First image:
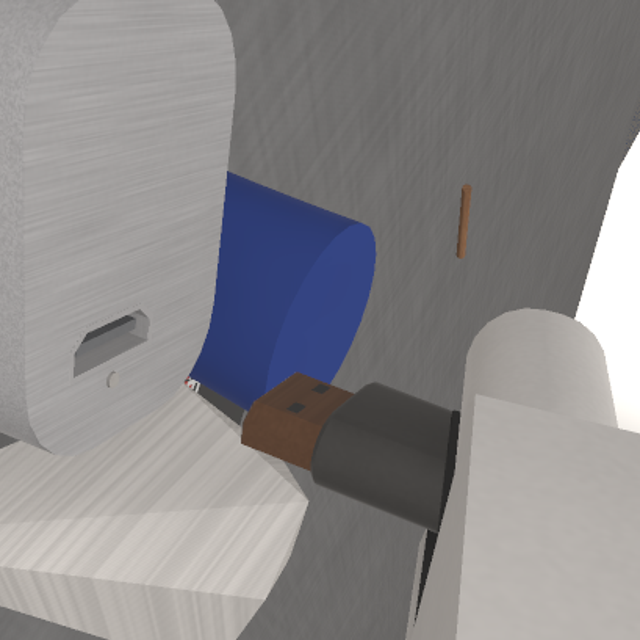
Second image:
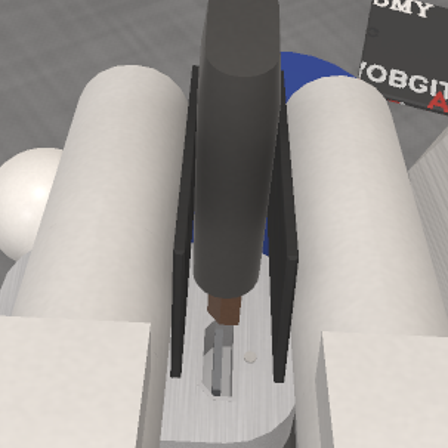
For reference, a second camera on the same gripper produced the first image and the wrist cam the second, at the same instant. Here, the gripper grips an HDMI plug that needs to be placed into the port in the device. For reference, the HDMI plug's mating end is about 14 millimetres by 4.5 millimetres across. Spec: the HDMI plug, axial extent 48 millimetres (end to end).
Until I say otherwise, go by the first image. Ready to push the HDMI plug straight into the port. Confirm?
Yes. It's lined up and straight, so guide it straight in.
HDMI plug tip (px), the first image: (272, 402)
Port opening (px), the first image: (113, 339)
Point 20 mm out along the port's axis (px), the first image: (266, 399)
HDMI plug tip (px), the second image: (224, 284)
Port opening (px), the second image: (218, 356)
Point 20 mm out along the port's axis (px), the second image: (223, 286)
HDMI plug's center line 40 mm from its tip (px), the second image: (239, 80)
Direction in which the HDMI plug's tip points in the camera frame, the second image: [-0.04, 0.63, 0.78]
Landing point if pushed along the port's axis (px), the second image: (218, 356)
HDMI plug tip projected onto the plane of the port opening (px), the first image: (112, 339)
